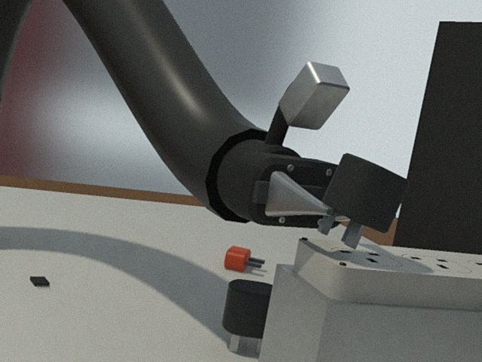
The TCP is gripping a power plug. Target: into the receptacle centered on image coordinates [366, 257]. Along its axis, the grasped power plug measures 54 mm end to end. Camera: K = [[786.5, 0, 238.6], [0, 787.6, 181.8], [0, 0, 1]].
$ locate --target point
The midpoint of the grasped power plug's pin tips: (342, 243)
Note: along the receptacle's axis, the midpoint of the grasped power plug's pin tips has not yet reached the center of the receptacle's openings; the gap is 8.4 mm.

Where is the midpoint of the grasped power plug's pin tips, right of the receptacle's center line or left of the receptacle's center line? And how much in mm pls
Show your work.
Tip at (342, 243), receptacle at (366, 257)
Gap along the axis ≈ 8.4 mm
Pushed straight in, it lands at (340, 255)
Its miss has a component of 26.2 px left
Scale that way ≈ 1.54 px/mm
Offset = 26.2 / 1.54 = 17.0 mm
Answer: left, 17.0 mm
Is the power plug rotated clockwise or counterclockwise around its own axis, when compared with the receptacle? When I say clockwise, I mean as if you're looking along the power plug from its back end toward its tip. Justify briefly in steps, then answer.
Across its tip, its midline runs from (327, 236) to (357, 249)
Matched to the receptacle, that would run from (324, 235) to (359, 250)
So it's rolled about 11° counterclockwise
Answer: counterclockwise
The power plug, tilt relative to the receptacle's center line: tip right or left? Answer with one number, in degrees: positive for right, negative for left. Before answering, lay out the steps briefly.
Tip at (342, 243)
50 mm back along its center line: (374, 172)
If it were straight, that would be at (357, 167)
The difference has a component of 17.8 px right
At about 1.57 px/mm, that's 17.8 / 1.57 = 11.3 mm
Its back end leans asin(11.3 / 50) = 13° that way, so its tip points left
Answer: -13
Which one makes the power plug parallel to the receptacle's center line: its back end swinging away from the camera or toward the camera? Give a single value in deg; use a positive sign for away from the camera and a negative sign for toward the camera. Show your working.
If it were straight, the power plug would be seen about 79° from end-on
It's seen about 87° from end-on
Its back end leans 87 - 79 = 8° away from the camera, so its tip points toward the camera
Answer: -8
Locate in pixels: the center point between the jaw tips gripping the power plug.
(362, 214)
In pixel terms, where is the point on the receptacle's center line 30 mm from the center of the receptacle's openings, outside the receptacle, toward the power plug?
(375, 213)
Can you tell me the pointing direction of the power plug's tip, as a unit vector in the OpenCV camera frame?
[-0.41, 0.91, 0.04]
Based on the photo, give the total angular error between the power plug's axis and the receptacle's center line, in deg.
16 degrees
